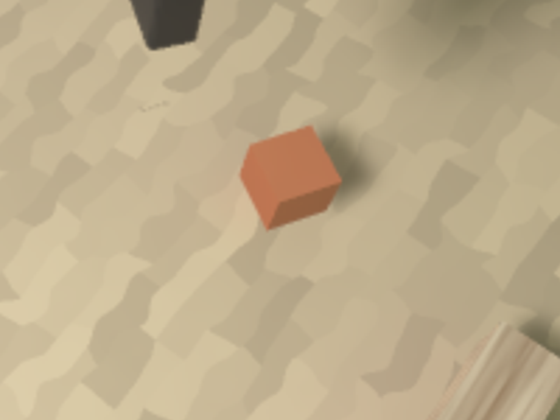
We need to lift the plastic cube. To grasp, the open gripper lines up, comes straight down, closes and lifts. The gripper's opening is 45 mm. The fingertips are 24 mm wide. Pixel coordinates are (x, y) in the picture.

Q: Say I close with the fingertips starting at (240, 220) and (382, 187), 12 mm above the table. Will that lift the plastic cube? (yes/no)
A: yes
